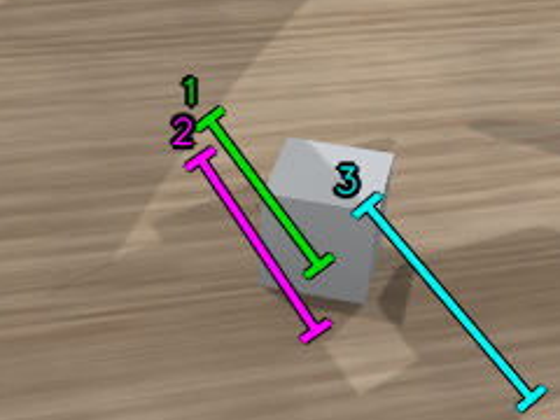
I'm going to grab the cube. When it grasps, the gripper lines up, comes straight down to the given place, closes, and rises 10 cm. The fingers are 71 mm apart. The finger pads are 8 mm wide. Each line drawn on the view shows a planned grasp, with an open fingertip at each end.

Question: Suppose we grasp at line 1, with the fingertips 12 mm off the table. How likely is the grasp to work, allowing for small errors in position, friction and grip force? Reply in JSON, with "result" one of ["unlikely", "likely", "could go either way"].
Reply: {"result": "unlikely"}
